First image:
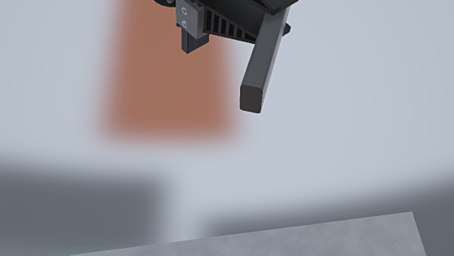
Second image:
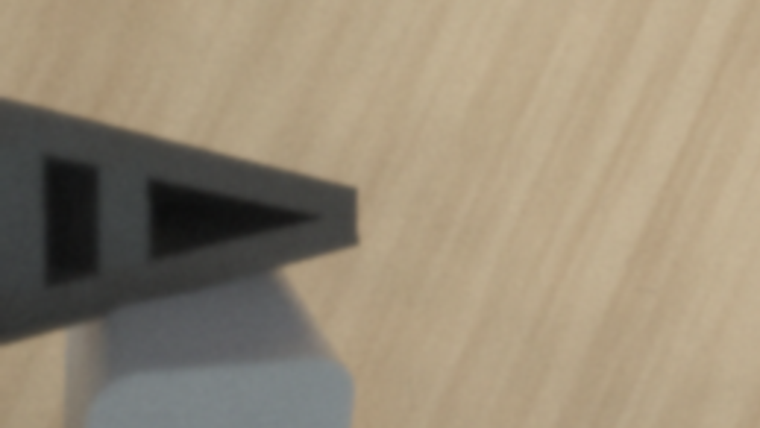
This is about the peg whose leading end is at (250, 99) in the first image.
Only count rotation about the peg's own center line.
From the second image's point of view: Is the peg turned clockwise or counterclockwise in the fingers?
clockwise

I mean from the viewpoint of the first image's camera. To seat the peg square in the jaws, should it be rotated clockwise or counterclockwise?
clockwise
